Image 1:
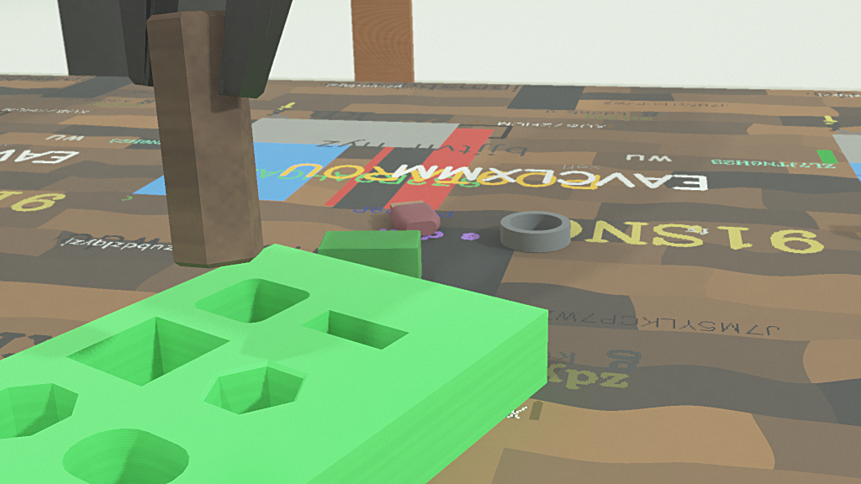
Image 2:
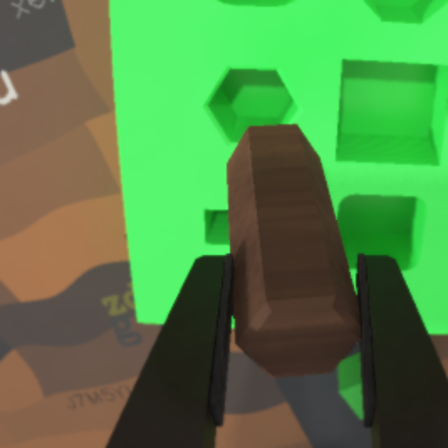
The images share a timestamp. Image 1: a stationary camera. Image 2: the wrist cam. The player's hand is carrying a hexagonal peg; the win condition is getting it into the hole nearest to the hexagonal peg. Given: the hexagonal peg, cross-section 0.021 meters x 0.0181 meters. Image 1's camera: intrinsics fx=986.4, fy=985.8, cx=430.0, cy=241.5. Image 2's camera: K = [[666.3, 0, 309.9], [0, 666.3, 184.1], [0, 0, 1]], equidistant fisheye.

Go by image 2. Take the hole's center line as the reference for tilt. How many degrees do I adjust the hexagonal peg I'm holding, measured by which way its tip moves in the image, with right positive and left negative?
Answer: 8.4°
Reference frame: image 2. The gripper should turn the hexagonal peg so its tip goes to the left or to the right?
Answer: So the tip goes to the right.
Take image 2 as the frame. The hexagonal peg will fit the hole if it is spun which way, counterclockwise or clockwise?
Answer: clockwise
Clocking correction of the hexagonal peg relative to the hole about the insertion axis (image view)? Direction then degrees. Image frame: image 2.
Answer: CW 2.6 deg
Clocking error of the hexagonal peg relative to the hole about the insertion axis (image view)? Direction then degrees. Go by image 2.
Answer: CCW 2.6 deg
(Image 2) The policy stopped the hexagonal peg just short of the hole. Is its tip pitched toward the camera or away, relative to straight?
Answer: Its tip is pitched toward the camera.
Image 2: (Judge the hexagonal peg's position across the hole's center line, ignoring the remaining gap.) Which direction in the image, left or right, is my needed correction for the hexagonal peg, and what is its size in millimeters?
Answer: Left, 6.9 mm
